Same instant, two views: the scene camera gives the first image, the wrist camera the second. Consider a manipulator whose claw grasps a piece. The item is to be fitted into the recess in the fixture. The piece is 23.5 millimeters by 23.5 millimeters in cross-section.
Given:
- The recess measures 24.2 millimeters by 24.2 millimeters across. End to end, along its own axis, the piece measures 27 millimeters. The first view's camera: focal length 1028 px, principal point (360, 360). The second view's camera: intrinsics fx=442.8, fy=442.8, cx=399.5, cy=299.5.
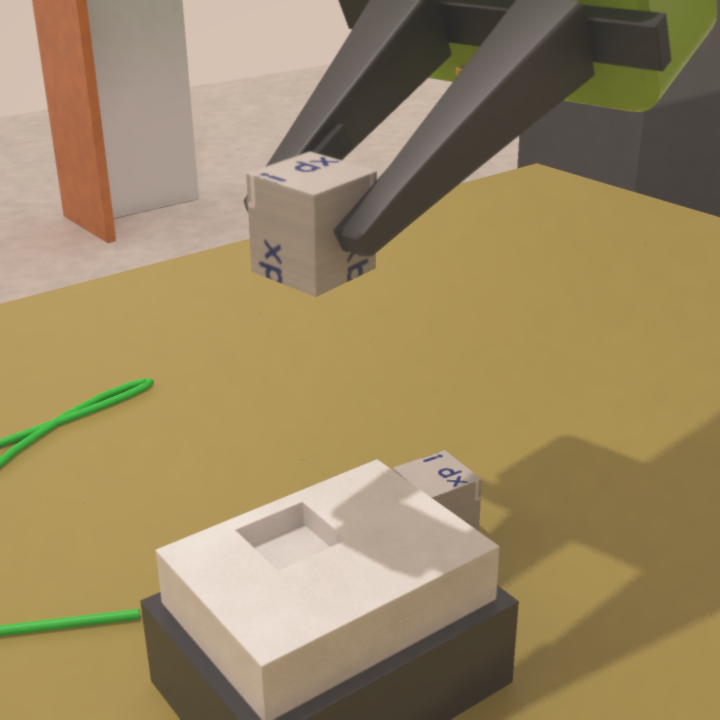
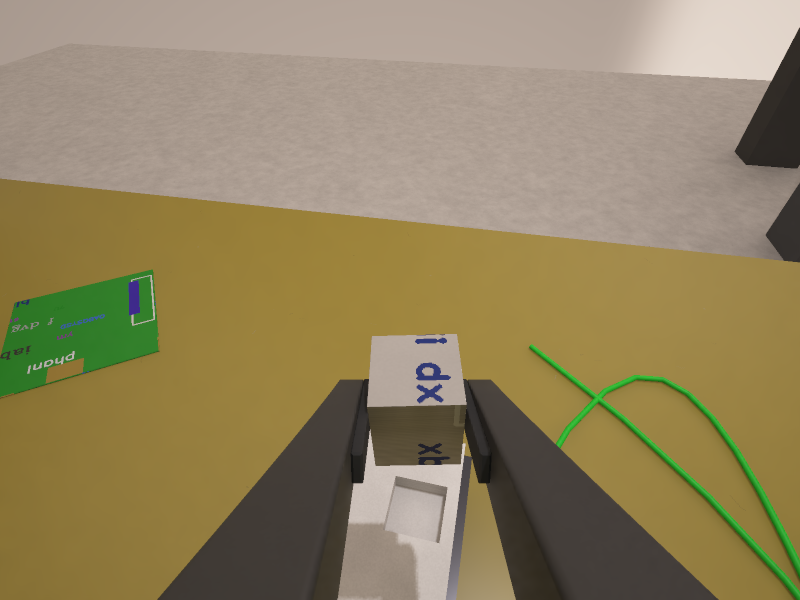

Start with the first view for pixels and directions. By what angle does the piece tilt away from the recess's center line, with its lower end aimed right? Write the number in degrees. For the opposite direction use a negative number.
-1
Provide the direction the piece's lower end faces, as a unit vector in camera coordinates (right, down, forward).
[0.00, 0.87, 0.49]
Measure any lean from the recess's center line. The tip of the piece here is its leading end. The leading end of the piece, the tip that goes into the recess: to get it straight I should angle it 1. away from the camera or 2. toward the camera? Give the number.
2
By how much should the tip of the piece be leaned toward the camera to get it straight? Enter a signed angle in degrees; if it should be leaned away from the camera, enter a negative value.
2°
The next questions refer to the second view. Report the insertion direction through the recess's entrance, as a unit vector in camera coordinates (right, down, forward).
[0.00, 0.74, 0.67]
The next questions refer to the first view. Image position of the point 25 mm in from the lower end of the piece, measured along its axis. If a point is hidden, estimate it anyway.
(312, 180)
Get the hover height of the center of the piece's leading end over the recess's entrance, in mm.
81.4 mm
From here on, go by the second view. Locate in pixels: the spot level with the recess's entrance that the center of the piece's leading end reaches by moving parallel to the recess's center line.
(411, 534)
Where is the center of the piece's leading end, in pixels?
(416, 428)
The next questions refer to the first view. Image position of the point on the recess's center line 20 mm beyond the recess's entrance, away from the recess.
(287, 478)
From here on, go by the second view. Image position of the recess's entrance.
(416, 507)
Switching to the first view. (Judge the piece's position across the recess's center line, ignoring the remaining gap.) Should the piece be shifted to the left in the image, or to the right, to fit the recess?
It should be shifted to the left.
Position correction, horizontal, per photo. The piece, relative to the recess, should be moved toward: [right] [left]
Left
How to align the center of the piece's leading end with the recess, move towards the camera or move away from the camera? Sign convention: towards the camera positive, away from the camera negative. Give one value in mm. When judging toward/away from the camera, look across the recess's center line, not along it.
+6.3
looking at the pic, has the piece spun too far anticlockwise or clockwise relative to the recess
anticlockwise
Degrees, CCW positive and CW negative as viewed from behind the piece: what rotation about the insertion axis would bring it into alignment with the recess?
-13°
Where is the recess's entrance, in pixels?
(290, 534)
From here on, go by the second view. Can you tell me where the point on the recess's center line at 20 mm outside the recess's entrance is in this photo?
(417, 486)
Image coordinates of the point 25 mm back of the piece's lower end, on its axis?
(415, 373)
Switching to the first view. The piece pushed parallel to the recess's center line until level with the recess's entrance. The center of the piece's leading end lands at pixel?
(321, 520)
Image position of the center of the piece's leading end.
(313, 270)
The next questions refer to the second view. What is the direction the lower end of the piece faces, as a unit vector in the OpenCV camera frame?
[0.04, 0.76, 0.65]
